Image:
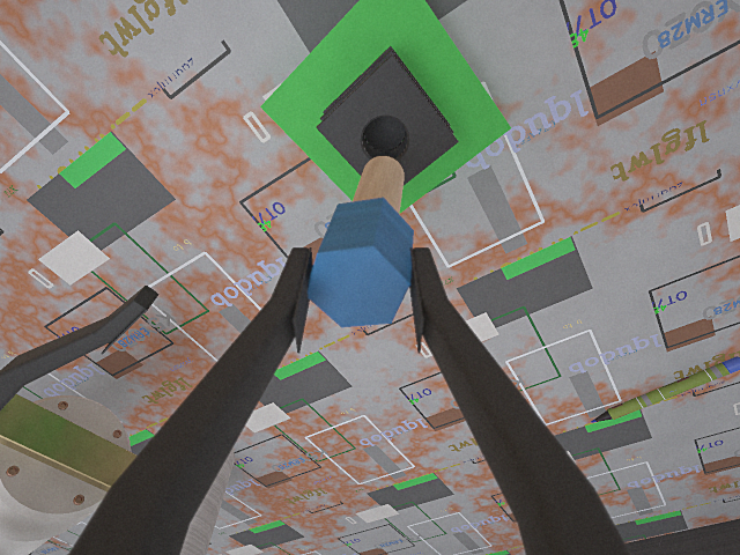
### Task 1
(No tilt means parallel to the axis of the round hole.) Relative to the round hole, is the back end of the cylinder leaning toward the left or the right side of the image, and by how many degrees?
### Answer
Toward the left side, 5.6 degrees
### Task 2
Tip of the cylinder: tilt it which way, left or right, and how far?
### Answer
5.6° to the left
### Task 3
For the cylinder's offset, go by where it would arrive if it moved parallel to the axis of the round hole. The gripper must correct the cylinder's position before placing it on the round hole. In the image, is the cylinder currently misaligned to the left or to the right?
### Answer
To the left
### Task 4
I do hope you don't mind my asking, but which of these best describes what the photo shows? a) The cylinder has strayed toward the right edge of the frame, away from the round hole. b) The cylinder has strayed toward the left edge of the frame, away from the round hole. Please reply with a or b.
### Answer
b
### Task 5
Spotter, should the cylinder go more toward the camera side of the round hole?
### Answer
Yes
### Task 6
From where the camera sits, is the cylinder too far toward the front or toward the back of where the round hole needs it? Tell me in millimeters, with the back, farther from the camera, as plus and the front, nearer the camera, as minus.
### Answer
+7.4 mm
